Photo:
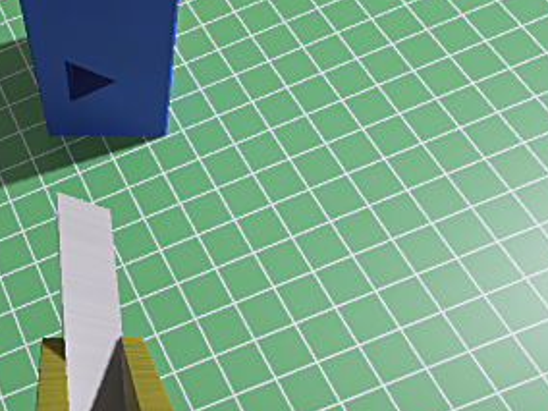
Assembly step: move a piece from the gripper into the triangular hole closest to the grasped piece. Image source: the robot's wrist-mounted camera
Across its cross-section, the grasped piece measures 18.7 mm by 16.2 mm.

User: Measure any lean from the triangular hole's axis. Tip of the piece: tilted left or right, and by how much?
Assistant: Left by 8°
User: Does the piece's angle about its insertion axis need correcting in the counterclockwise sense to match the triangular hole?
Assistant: Yes.
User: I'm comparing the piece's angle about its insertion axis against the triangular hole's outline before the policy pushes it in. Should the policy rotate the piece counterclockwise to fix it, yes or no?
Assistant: Yes.
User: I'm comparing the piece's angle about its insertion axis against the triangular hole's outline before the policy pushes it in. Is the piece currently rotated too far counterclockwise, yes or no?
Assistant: No.
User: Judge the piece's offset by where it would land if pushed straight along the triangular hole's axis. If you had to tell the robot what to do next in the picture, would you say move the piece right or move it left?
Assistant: I'd say move it left.
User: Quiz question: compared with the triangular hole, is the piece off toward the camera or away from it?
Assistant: Toward it
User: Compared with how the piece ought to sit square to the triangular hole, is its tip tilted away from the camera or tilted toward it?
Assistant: Away from the camera
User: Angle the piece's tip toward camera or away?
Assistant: toward
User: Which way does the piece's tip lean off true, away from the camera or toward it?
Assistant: Away
